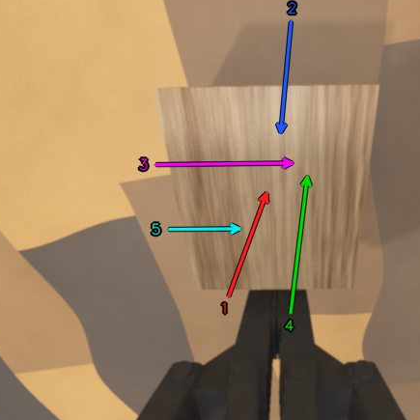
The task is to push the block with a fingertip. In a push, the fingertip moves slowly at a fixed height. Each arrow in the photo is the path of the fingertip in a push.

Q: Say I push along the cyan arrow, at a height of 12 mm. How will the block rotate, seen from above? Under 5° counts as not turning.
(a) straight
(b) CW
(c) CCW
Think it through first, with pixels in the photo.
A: The push goes from (169, 229) to (239, 228).
In the photo, it goes mostly right.
The center of mass is at (274, 176). Projected to the push's height, it's at (276, 166).
The push's line passes below the center of mass.
Pushing right, below the center of mass, turns it counterclockwise.
Answer: c
